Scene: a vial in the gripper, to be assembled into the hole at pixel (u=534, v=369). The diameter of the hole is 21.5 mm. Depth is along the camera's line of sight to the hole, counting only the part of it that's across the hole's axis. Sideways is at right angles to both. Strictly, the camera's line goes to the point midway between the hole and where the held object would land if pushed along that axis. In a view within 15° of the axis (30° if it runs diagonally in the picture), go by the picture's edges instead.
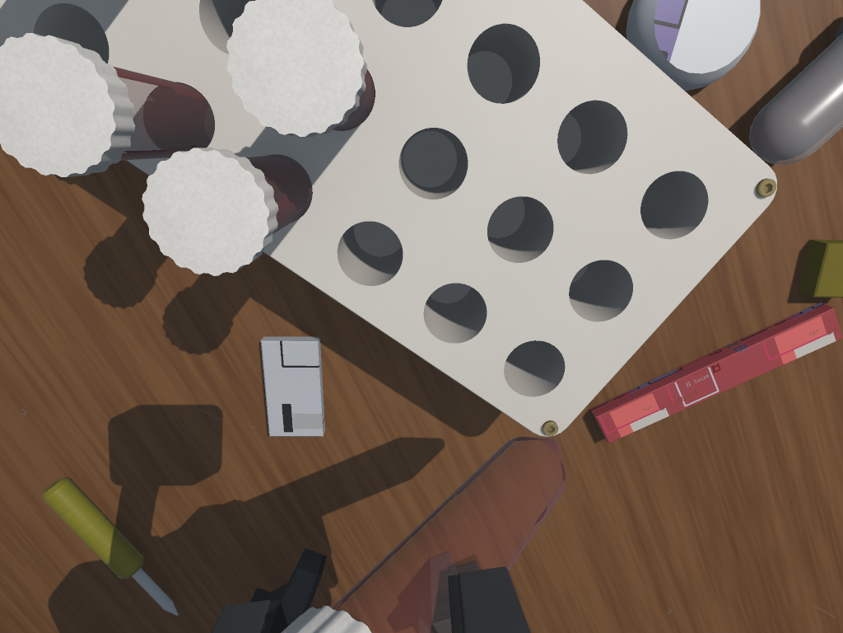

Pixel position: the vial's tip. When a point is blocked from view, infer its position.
x=551, y=446
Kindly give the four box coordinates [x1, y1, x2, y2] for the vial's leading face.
[544, 438, 559, 454]
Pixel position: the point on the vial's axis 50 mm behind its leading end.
x=484, y=524
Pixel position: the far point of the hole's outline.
x=546, y=393
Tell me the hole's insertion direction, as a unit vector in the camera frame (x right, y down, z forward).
[-0.01, -0.31, 0.95]
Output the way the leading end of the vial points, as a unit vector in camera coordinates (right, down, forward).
[0.53, -0.18, 0.83]
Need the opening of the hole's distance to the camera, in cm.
19.2 cm
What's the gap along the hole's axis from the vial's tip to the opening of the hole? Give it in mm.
22 mm
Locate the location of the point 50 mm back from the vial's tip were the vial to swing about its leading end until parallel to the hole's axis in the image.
x=603, y=562
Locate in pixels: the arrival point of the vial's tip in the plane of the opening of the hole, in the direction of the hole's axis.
x=537, y=412
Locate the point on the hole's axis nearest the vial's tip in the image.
x=549, y=398
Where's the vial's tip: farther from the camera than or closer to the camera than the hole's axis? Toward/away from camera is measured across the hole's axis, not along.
farther
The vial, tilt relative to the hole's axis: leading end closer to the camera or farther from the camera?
farther
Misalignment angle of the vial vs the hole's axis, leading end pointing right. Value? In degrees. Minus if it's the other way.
26
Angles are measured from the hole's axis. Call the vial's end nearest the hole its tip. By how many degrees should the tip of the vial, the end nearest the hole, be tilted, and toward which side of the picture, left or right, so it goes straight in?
26° to the left
